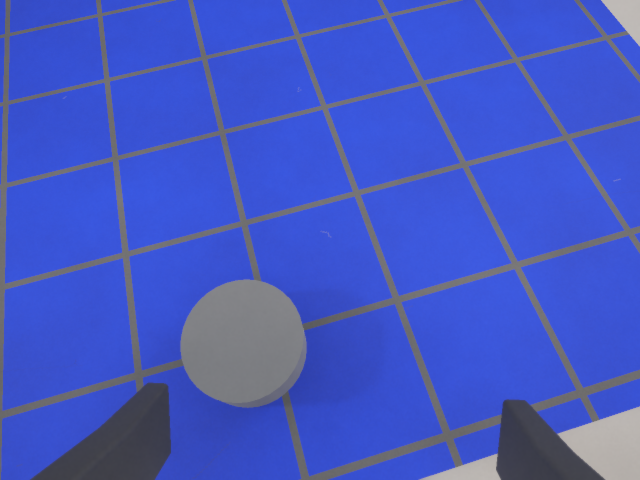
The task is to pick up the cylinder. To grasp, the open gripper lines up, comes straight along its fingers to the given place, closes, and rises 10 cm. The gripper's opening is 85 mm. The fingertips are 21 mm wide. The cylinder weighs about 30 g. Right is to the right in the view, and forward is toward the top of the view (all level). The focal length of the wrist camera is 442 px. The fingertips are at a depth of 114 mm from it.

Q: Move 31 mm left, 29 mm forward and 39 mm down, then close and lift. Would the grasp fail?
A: No

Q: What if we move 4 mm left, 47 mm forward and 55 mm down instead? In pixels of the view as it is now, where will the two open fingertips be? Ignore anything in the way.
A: (220, 305) and (424, 313)

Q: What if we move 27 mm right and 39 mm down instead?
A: (288, 425) and (542, 438)

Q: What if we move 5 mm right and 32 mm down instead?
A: (217, 424) and (480, 438)

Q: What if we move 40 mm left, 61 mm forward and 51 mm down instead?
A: (138, 272) and (336, 278)

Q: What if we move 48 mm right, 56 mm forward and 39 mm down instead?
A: (343, 270) and (564, 277)

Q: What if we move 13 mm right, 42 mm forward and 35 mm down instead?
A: (251, 302) and (481, 311)
